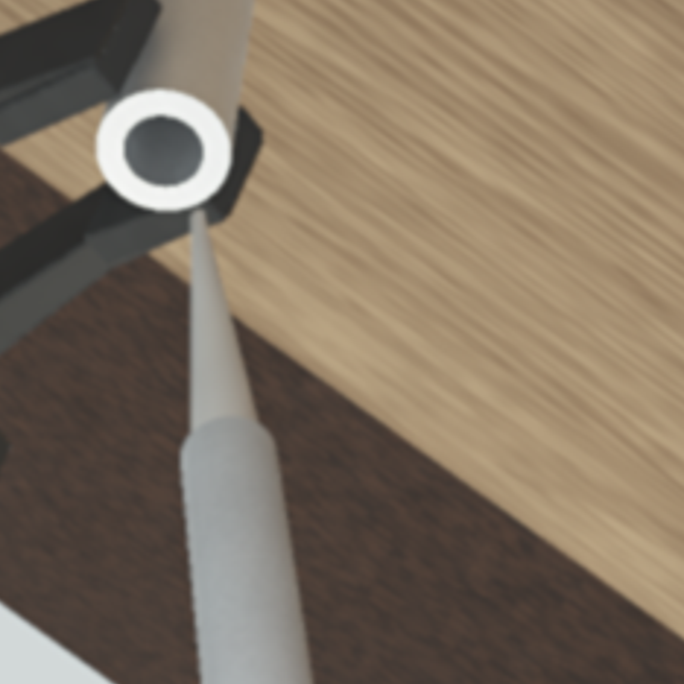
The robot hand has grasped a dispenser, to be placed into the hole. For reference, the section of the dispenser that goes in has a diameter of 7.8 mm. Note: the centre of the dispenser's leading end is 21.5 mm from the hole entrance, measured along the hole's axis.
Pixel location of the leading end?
(198, 215)

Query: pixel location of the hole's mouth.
(163, 151)

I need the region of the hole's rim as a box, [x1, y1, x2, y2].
[122, 114, 204, 187]

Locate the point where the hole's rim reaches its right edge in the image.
(204, 159)

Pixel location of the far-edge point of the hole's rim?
(157, 187)

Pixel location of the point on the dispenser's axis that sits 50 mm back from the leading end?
(226, 437)

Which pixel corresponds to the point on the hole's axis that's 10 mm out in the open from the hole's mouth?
(155, 193)

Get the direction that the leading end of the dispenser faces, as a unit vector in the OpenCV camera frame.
[-0.02, -0.68, 0.74]

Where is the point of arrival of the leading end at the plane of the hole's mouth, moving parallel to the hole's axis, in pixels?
(213, 123)

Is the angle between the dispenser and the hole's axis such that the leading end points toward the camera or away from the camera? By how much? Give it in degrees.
away, 7°

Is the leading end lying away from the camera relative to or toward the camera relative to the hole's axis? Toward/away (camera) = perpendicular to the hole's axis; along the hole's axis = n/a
toward

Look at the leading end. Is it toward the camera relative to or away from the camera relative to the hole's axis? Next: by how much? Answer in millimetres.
toward, 5.6 mm

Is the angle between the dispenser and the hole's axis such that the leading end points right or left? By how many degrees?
left, 8°

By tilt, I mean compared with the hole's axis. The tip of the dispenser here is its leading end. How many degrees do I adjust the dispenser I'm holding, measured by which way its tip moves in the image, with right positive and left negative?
8°
